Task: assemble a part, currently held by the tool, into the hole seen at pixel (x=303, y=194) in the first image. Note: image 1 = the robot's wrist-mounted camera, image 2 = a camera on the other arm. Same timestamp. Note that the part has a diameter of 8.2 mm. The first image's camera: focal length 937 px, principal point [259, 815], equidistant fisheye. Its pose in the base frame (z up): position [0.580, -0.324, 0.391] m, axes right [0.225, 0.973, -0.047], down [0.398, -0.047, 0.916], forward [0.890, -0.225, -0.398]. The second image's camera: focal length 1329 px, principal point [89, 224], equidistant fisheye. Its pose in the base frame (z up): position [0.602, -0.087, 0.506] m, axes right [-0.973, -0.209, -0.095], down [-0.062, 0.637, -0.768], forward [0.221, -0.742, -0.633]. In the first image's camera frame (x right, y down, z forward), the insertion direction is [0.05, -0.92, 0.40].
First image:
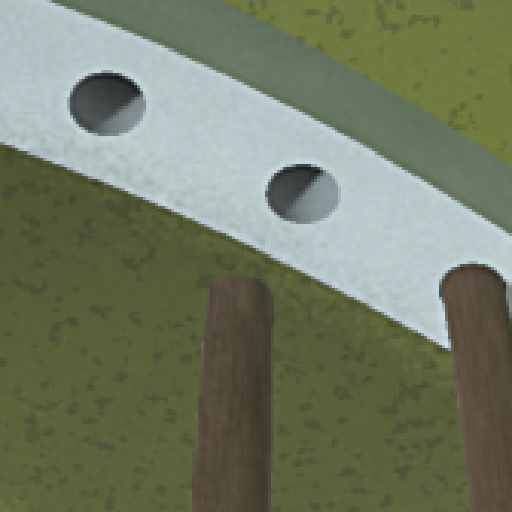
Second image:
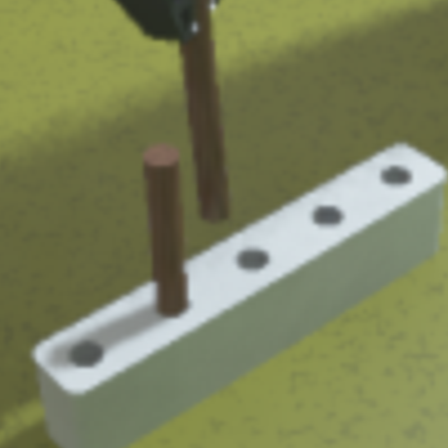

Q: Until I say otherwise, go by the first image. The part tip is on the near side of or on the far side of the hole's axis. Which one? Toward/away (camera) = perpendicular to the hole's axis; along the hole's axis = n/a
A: far side
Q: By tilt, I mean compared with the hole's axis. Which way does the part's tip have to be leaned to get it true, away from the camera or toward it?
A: Away
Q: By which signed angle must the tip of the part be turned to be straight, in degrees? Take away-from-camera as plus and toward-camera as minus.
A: +2.2°
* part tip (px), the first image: [240, 300]
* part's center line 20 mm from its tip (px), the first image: [235, 406]
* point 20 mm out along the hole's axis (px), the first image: [300, 280]
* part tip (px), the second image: [215, 212]
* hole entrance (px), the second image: [252, 259]
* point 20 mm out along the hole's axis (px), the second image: [251, 197]
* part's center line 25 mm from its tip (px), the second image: [207, 134]
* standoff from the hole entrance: 0.63 cm
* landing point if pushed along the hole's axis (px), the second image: [216, 231]
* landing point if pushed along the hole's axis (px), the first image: [243, 273]
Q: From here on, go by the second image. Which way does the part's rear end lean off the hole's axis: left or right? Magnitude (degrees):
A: 2.8° left
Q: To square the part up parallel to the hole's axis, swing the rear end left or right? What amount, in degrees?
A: 2.8° right
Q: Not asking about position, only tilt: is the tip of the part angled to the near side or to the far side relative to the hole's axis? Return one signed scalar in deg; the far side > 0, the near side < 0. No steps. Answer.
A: 0.9
